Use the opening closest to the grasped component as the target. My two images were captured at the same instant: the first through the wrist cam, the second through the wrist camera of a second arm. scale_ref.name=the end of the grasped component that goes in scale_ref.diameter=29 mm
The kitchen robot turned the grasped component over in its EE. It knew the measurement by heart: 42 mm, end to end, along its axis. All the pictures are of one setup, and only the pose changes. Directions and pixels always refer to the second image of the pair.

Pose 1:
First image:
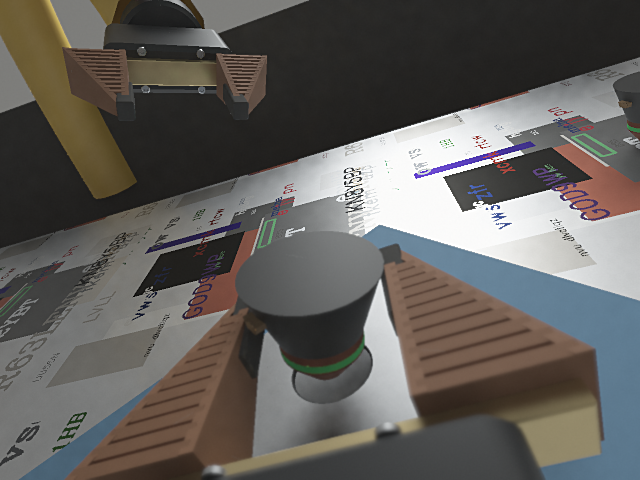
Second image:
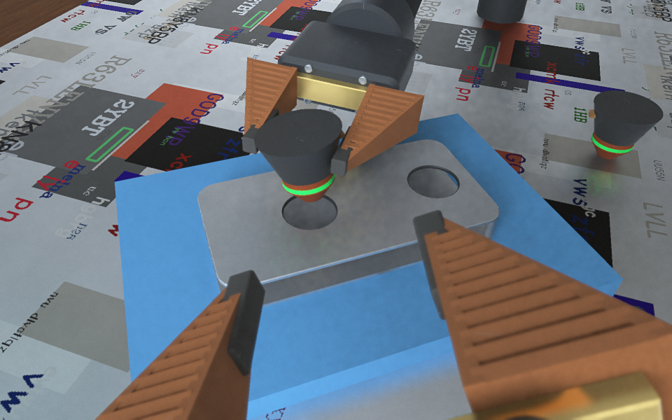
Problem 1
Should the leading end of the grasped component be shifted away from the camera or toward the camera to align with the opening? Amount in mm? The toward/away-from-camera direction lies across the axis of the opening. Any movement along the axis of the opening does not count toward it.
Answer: toward, 5.1 mm
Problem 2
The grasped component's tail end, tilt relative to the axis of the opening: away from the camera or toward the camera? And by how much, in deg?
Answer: away, 3.4 degrees
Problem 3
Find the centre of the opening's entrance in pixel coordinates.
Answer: [309, 210]
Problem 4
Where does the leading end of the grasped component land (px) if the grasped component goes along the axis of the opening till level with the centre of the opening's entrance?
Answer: [312, 204]
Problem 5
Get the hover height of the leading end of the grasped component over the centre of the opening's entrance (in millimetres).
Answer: 7.0 mm

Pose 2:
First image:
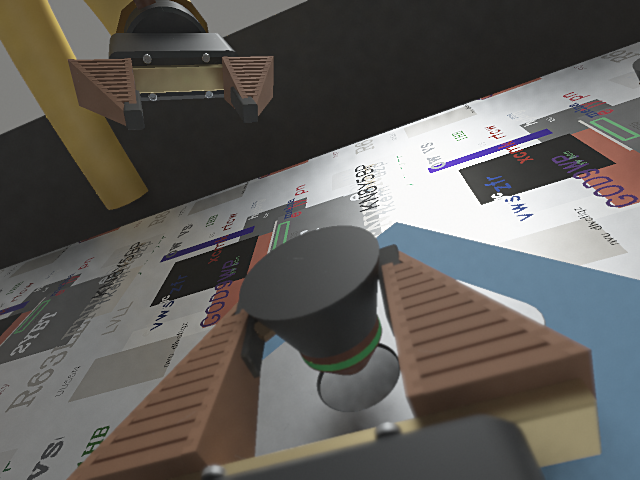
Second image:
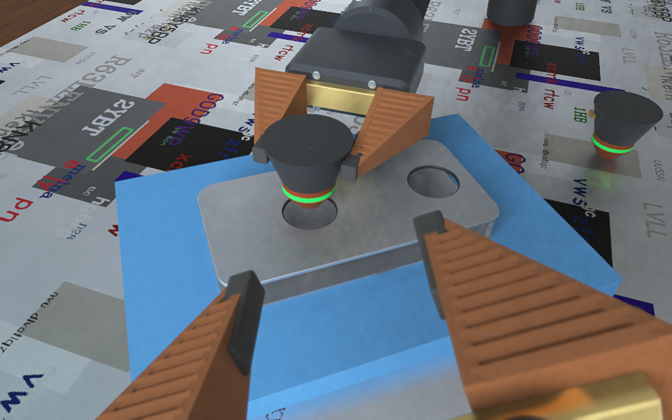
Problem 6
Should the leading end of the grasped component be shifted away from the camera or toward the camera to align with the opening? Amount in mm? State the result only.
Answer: 0.0 mm
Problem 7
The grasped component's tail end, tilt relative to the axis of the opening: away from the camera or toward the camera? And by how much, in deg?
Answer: 0.0 degrees
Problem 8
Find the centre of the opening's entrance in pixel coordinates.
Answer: [309, 210]
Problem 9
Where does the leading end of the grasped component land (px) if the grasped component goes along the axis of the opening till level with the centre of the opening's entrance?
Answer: [309, 210]
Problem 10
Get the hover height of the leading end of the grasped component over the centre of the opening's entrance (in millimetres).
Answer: 7.0 mm

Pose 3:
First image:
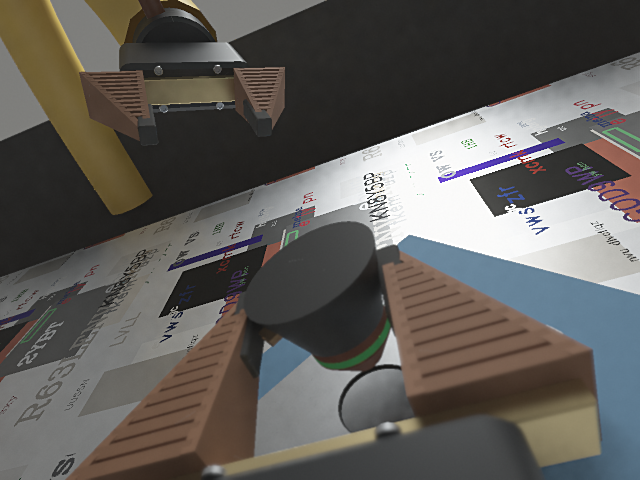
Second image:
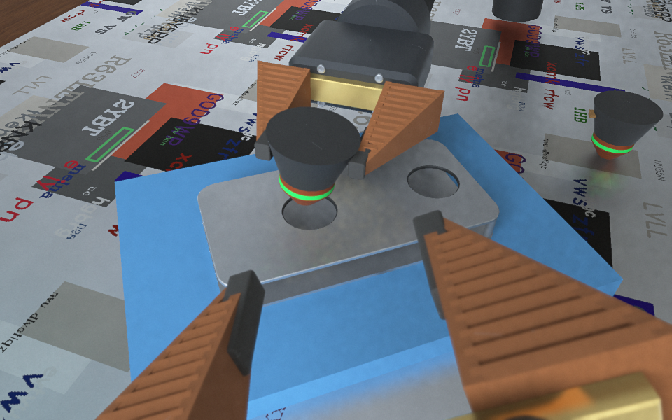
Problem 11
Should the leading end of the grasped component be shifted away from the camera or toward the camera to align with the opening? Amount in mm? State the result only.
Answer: away, 5.9 mm
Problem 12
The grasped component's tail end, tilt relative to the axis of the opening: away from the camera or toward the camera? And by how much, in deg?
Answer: toward, 2.7 degrees
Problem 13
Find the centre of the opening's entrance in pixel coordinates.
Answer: [309, 210]
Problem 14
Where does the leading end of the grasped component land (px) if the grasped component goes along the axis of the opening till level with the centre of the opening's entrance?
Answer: [305, 217]
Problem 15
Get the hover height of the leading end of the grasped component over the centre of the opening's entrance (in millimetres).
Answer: 15.2 mm

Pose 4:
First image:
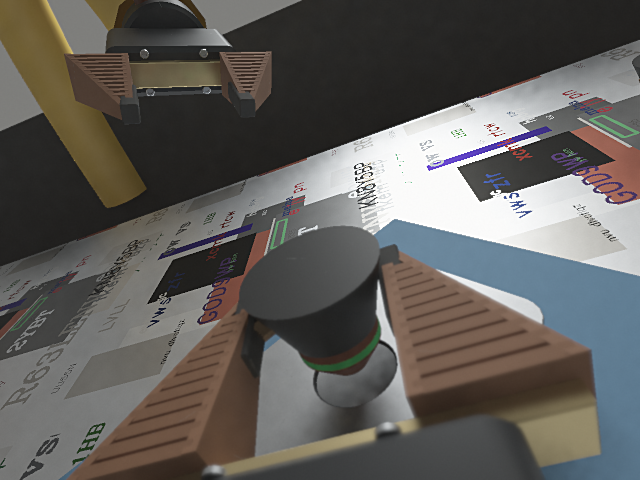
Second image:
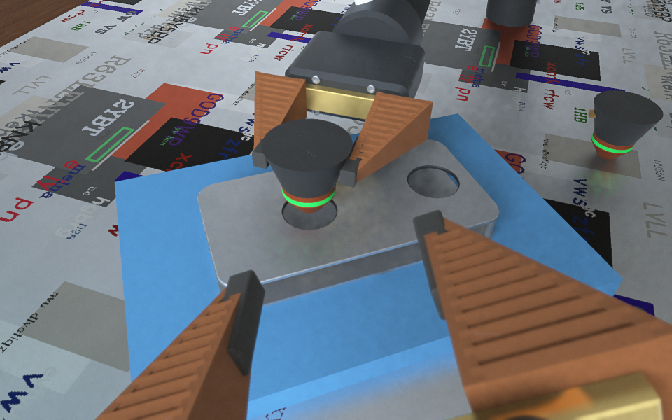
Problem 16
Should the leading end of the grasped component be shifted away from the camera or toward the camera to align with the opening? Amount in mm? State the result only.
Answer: away, 0.3 mm
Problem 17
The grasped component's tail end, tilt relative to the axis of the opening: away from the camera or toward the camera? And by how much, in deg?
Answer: away, 0.2 degrees
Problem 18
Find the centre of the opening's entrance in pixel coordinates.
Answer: [309, 210]
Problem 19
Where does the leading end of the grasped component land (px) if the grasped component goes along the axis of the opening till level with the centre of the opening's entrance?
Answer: [309, 210]
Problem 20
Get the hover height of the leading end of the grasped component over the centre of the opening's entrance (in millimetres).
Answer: 4.2 mm

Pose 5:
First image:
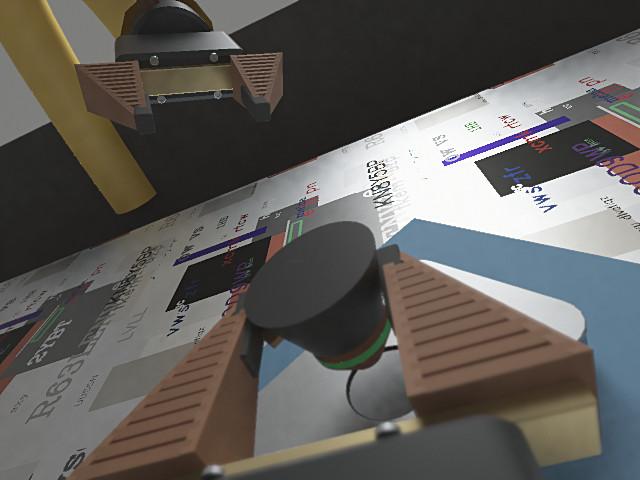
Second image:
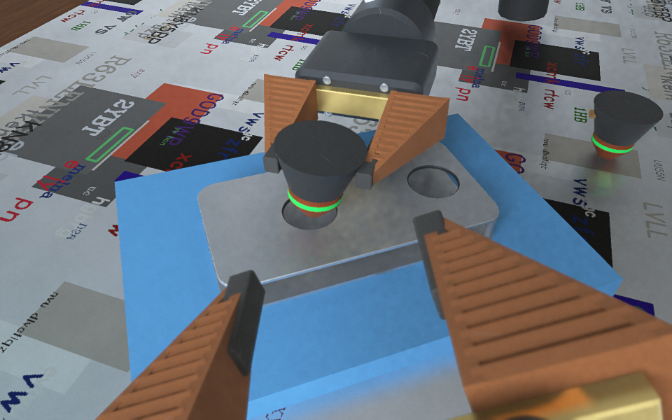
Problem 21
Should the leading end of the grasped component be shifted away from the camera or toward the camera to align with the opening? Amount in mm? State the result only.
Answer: away, 7.8 mm
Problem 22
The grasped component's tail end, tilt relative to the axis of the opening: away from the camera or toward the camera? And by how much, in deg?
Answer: toward, 0.6 degrees
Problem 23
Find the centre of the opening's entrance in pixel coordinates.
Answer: [309, 210]
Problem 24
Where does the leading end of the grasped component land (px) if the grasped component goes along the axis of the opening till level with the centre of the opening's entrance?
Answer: [313, 219]
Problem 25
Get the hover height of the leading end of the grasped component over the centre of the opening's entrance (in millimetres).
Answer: 8.1 mm
